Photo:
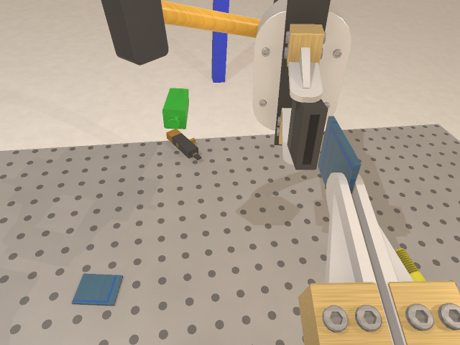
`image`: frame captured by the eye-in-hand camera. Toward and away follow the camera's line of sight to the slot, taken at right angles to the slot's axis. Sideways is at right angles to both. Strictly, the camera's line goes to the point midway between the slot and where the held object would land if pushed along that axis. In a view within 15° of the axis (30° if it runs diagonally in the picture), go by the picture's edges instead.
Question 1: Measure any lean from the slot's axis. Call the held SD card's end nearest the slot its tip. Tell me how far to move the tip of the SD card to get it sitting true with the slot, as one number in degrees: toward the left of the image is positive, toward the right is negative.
3°

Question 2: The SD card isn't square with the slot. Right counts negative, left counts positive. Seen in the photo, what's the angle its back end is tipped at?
3°

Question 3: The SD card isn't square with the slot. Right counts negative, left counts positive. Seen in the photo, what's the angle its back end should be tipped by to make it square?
-3°

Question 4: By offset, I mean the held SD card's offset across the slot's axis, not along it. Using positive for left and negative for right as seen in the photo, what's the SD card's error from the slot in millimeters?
-5.2 mm

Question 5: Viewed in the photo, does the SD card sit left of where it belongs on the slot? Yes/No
No

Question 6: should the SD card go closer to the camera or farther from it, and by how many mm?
farther from the camera, 3.9 mm

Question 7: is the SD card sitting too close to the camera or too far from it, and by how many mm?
too close to the camera, 3.9 mm

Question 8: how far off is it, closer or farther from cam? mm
closer, 3.9 mm
